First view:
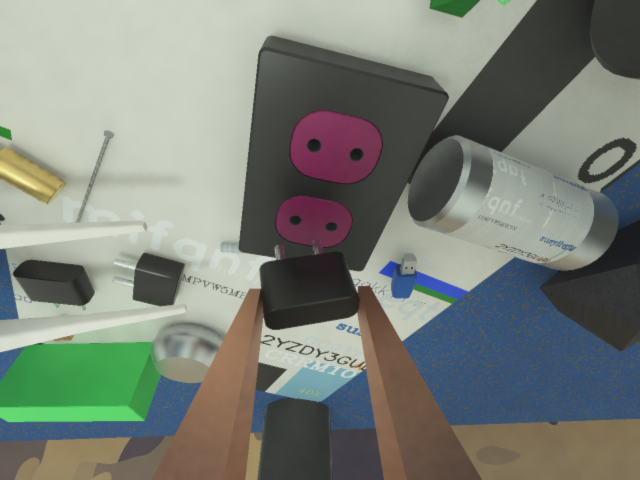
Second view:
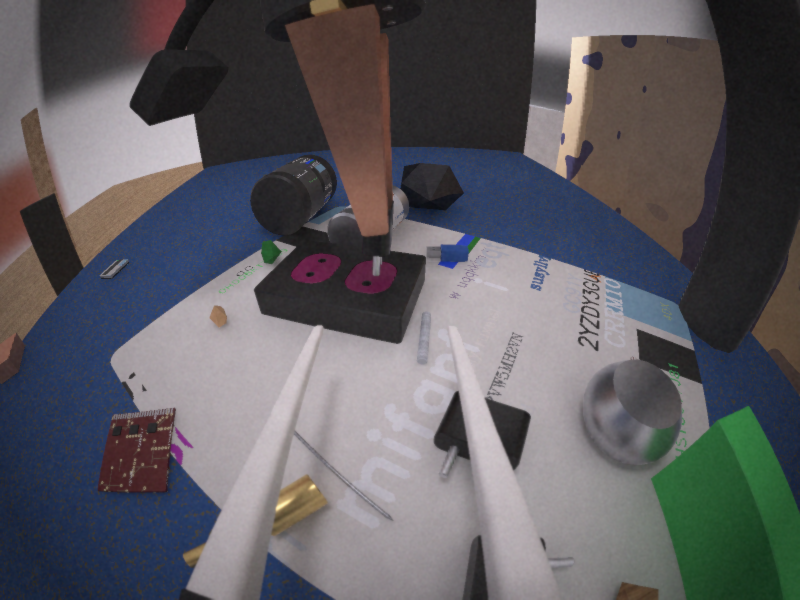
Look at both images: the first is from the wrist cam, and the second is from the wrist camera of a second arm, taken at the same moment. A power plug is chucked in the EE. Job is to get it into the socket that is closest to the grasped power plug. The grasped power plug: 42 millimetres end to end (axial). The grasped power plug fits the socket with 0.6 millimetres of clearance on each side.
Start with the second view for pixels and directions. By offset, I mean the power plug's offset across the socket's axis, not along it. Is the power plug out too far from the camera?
No
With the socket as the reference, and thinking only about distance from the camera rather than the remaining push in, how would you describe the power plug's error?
Closer to the camera than the target
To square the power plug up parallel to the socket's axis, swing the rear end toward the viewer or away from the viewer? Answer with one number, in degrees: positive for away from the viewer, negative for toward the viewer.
-10.8
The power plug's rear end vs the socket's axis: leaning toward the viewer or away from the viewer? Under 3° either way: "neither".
Away
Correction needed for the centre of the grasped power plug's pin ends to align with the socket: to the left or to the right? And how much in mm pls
Left, 4.0 mm
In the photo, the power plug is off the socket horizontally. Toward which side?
The right side
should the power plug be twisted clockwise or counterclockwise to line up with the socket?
clockwise
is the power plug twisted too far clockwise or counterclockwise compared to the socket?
counterclockwise
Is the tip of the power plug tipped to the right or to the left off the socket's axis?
Left
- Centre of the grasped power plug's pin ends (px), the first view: (297, 244)
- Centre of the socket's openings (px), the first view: (313, 223)
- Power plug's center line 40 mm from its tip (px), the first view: (312, 311)
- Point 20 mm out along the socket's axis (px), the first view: (313, 250)
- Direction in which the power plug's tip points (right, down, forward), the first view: [-0.18, -0.69, 0.70]
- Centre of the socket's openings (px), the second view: (371, 275)
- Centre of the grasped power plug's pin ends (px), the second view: (377, 269)
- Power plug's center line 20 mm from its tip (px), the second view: (378, 238)
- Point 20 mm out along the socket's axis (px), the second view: (370, 249)
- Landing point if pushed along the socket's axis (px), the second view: (377, 282)
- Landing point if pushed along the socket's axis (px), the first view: (298, 231)
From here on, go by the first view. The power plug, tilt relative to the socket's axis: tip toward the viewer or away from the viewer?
Toward
